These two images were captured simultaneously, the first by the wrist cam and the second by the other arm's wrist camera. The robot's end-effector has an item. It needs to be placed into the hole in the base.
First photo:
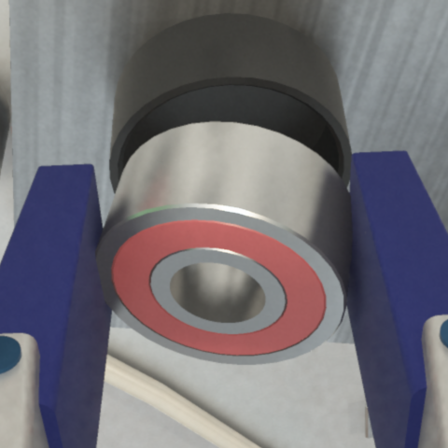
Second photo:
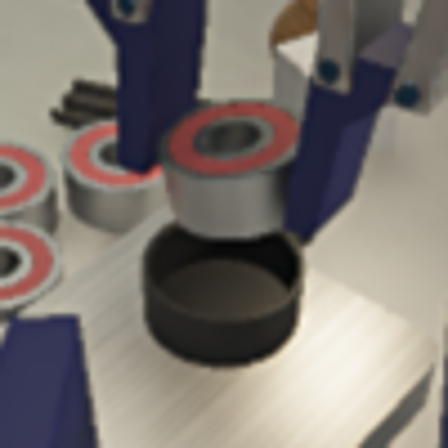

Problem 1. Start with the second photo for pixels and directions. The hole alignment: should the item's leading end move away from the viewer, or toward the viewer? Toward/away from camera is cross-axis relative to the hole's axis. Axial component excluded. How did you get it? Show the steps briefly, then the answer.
The second photo: leading end at [242, 193], hole at [224, 262]
The first photo: leading end at [235, 211], hole at [231, 174]
Let g be the gap along the axis, d the offset away from the second photo's camera, and s the offset to the right in the second photo
s ≈ 3.3 mm
In the second photo it looks 15.0 mm out along the axis: 0.74 g + 0.67 d - 0.01 s = 15.0
In the first photo it looks 5.1 mm out along the axis: 0.7 g - 0.65 d - 0.3 s = 5.1
Solving: g = 14.6 mm, d = 6.3 mm
=> Toward
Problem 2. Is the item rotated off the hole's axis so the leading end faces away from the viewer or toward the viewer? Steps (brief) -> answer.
If it were straight, the item would be seen about 51° from end-on
It's seen about 56° from end-on
Its tail end leans 56 - 51 = 5° away from the viewer, so its leading end points toward the viewer
=> Toward
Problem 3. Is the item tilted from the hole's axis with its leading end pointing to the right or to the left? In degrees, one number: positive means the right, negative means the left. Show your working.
Leading end at [242, 193]
10 mm back along its center line: [236, 153]
If it were straight, that would be at [244, 155]
The difference has a component of 8.8 px to the left
At about 4.78 px/mm, that's 8.8 / 4.78 = 1.8 mm
Its tail end leans asin(1.8 / 10) = 10° that way, so its leading end points to the right
=> 10
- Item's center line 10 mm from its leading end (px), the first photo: [222, 269]
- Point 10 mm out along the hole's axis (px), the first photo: [233, 222]
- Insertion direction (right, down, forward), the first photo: [-0.03, -0.74, 0.67]
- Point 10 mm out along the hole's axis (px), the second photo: [225, 228]
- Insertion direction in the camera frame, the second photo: [-0.06, 0.65, 0.75]
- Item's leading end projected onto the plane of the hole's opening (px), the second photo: [240, 244]
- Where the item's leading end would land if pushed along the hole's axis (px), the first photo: [231, 138]
